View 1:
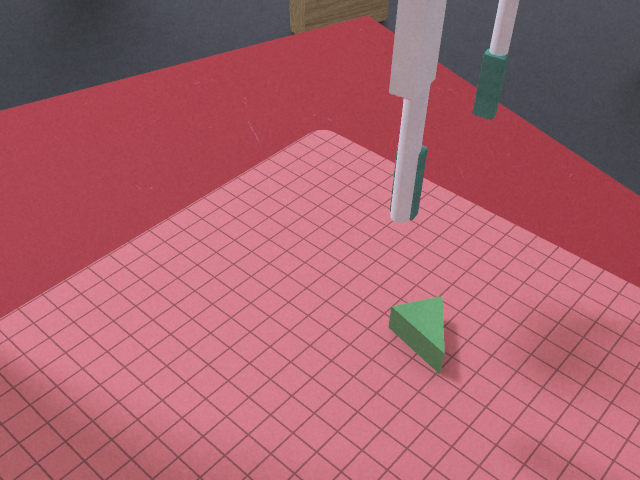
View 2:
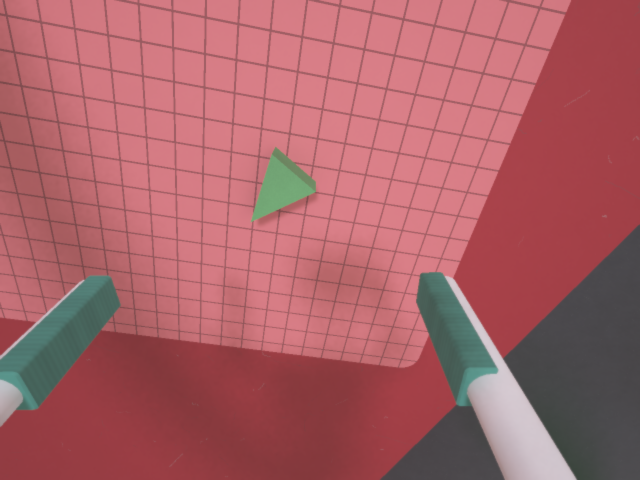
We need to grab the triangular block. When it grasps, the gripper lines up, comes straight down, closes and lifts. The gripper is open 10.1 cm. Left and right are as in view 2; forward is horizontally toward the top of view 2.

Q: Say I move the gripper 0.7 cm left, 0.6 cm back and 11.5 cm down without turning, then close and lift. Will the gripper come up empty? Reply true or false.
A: true

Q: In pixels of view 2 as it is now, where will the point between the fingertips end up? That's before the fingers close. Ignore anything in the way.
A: [281, 190]

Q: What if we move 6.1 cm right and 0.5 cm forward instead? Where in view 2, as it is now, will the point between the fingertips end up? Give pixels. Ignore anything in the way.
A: [450, 276]

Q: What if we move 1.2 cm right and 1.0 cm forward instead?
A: [302, 264]

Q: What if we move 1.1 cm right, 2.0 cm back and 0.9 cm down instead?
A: [301, 318]

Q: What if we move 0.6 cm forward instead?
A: [265, 275]

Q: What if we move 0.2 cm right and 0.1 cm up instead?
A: [273, 290]

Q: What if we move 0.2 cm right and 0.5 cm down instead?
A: [274, 281]

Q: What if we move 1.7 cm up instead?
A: [259, 322]

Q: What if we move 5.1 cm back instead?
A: [276, 392]
